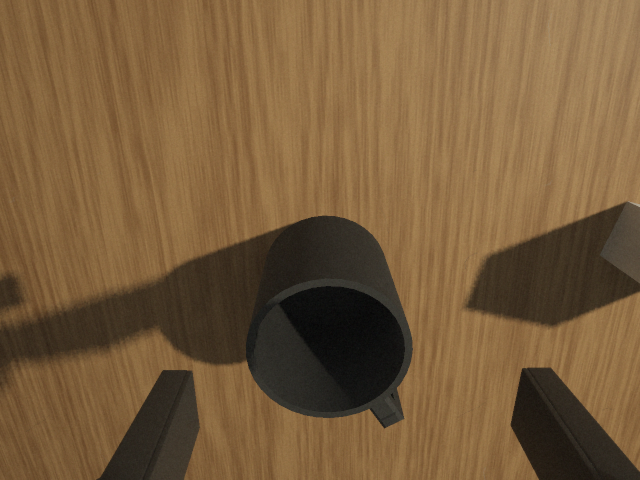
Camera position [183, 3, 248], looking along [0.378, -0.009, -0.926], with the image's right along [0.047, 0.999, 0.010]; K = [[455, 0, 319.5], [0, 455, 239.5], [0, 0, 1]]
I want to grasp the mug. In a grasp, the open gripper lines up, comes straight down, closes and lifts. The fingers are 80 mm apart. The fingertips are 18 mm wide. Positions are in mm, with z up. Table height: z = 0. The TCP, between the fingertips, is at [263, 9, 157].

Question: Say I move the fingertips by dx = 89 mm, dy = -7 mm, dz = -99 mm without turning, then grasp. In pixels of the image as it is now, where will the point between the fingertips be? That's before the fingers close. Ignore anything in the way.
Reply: [330, 401]

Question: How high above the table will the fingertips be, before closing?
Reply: 58 mm

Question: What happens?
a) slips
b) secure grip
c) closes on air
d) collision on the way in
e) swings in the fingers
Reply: b
